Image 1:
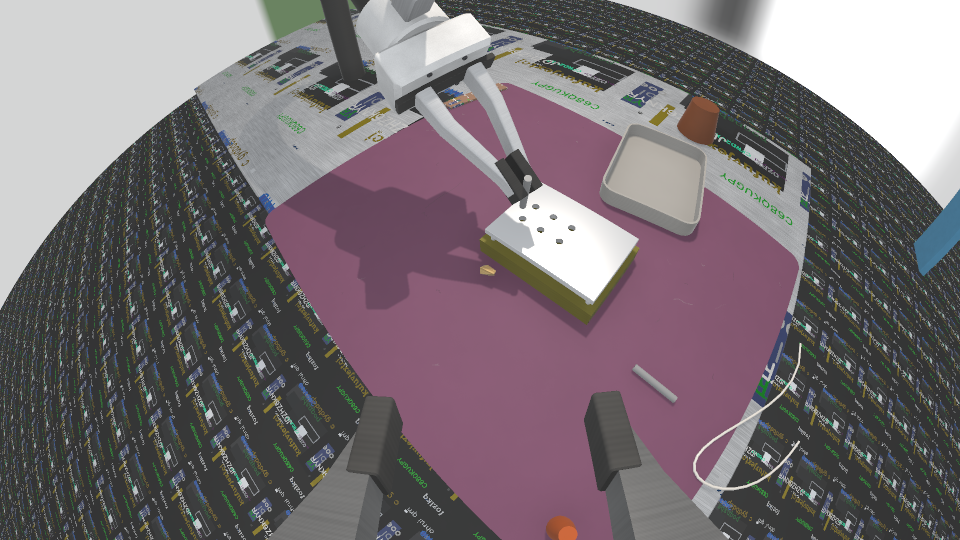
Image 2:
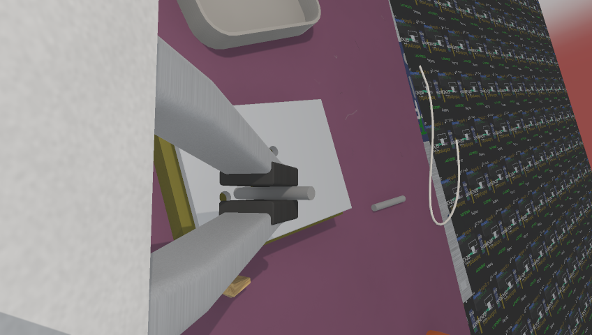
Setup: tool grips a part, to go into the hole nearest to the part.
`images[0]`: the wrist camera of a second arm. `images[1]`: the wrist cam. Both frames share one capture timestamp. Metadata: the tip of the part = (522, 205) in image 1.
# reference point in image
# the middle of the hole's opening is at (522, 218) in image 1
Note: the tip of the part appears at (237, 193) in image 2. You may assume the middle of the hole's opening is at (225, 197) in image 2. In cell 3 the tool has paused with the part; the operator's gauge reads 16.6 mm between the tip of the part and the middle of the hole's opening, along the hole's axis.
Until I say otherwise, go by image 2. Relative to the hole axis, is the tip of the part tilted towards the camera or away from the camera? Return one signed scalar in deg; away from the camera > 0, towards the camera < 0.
-12
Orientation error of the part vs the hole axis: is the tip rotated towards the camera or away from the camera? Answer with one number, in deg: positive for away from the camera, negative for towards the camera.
-12
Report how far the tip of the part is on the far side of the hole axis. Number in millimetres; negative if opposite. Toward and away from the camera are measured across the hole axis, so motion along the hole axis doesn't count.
-1
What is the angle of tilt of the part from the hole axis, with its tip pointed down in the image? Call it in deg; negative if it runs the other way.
-12
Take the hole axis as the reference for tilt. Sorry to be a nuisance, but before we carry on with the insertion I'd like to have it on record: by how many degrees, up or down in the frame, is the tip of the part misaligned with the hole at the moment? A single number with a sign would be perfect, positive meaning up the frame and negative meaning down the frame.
+12°
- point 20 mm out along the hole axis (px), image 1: (523, 203)
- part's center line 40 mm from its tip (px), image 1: (527, 183)
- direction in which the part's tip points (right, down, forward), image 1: [0.02, 0.29, 0.96]
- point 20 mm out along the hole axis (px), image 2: (242, 192)
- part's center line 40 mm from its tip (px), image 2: (298, 193)
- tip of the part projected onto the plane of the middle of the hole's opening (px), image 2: (223, 197)
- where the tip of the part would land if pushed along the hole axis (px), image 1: (521, 218)
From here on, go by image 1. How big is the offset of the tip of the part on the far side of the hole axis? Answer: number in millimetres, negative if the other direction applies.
1
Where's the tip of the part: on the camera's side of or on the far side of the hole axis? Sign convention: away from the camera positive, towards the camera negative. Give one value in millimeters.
1
